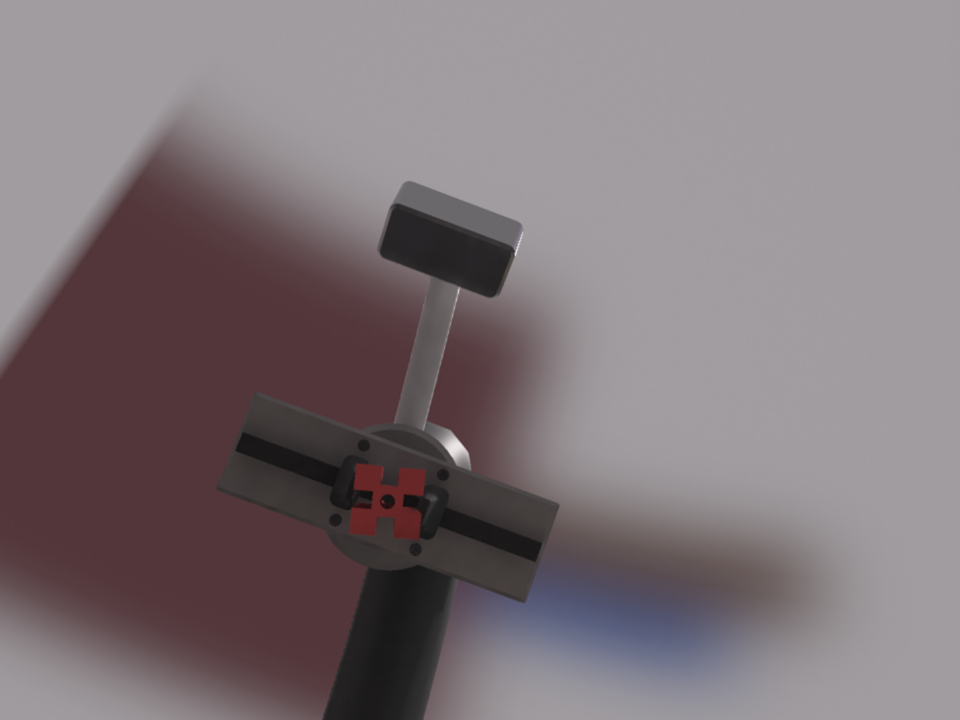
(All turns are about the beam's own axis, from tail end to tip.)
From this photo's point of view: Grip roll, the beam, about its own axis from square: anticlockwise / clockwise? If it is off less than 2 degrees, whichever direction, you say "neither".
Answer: anticlockwise
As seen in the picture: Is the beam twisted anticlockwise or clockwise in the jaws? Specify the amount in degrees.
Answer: 15 degrees anticlockwise
